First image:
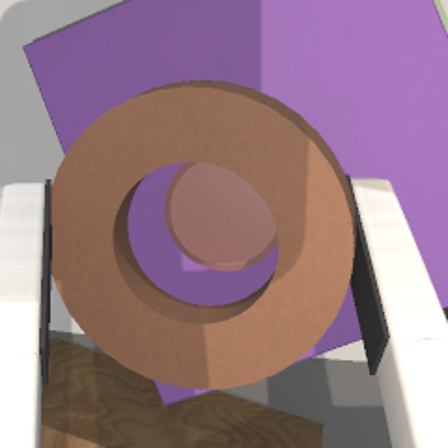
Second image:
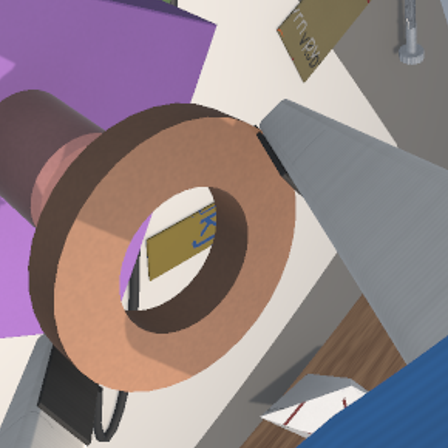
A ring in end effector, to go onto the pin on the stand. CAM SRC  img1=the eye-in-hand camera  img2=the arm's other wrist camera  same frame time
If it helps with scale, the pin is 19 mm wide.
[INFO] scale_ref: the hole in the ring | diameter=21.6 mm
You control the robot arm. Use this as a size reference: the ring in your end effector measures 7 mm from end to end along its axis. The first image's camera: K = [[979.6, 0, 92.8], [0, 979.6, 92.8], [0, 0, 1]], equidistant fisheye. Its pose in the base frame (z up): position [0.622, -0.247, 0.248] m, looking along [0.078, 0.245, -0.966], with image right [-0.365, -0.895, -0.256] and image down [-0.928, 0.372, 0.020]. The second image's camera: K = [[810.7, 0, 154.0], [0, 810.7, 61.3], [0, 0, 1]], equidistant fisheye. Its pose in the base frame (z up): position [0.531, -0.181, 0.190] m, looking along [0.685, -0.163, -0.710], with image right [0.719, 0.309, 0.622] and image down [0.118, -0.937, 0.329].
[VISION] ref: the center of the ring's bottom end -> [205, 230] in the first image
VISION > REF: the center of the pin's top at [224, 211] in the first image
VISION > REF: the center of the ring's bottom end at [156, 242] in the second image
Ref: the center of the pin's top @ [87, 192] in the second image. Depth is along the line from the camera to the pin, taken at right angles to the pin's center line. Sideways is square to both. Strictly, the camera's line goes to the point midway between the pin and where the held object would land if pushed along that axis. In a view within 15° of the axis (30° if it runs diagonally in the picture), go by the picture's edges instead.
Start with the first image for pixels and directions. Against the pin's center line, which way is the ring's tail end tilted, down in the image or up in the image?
down
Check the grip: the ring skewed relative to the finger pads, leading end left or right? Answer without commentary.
right
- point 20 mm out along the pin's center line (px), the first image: [205, 232]
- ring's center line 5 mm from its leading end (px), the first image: [197, 240]
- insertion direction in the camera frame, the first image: [0.26, -0.02, 0.97]
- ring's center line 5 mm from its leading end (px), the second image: [178, 256]
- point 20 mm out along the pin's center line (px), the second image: [170, 256]
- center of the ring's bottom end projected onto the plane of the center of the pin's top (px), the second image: [88, 189]
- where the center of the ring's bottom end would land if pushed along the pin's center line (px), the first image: [221, 212]
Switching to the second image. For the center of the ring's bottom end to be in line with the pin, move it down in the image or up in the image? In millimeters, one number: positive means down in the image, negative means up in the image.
+0.4
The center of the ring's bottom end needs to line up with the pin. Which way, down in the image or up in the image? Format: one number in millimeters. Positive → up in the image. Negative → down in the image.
-0.4
